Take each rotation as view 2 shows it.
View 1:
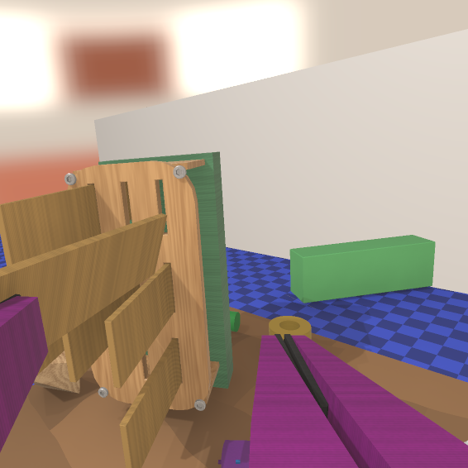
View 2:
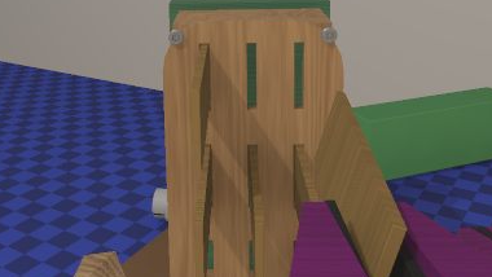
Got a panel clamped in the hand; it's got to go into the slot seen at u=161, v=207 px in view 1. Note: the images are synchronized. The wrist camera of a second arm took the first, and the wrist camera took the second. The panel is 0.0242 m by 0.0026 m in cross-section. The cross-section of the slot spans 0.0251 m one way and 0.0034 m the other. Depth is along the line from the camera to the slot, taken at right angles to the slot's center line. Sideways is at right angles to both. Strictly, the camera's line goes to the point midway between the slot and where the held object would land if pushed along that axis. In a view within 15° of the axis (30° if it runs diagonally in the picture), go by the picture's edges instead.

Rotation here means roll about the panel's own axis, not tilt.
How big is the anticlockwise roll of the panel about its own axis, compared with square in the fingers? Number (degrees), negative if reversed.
-16.5
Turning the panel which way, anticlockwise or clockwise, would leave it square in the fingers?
anticlockwise
